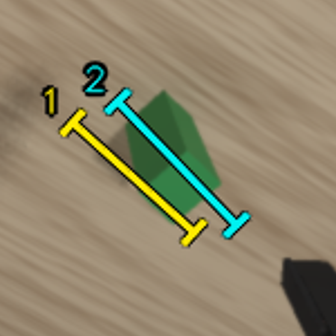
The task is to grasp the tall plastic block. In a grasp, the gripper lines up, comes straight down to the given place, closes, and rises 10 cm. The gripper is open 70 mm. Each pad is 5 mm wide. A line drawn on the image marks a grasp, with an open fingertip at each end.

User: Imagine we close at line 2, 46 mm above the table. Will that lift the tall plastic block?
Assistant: Yes.
